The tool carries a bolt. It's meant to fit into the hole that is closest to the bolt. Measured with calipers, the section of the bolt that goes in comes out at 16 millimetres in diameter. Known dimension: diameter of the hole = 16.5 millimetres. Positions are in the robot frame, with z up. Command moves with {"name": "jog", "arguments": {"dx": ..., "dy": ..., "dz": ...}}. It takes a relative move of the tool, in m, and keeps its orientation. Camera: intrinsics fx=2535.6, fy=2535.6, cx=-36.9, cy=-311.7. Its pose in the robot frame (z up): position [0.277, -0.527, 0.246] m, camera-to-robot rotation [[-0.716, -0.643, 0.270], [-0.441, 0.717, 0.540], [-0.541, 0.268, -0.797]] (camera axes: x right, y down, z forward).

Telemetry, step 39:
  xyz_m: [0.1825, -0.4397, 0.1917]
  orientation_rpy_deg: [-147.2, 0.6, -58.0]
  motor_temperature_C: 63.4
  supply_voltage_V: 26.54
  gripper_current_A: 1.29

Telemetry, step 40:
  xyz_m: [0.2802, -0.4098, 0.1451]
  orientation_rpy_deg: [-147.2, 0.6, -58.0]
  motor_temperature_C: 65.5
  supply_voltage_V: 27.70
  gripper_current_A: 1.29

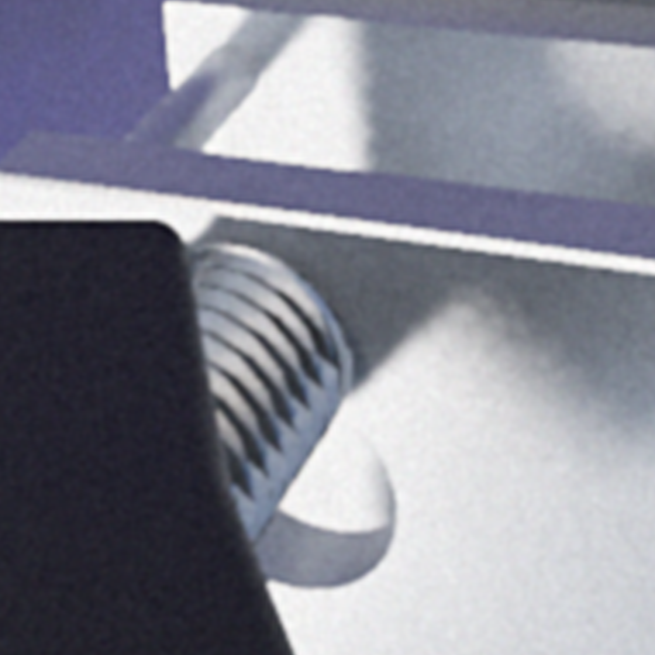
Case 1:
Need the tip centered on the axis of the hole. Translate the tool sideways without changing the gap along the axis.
{"name": "jog", "arguments": {"dx": -0.0084, "dy": 0.0081, "dz": -0.0001}}
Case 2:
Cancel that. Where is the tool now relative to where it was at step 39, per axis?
[0.0977, 0.0299, -0.0466]
